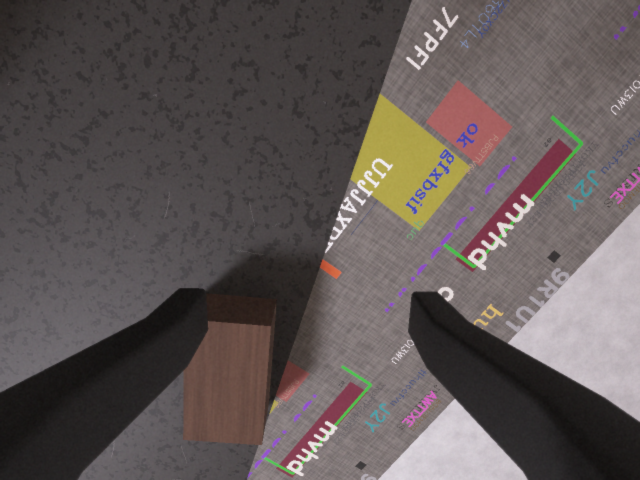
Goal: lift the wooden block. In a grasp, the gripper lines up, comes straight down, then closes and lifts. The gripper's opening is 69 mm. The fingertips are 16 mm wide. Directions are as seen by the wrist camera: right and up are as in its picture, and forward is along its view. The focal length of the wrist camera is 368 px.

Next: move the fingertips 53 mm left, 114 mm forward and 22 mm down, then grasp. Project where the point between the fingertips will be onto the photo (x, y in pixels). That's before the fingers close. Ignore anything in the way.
(233, 311)

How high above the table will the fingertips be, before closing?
10 mm

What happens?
It's held firmly, and lifts cleanly.

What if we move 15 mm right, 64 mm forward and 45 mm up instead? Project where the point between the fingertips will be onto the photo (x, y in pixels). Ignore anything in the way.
(341, 200)
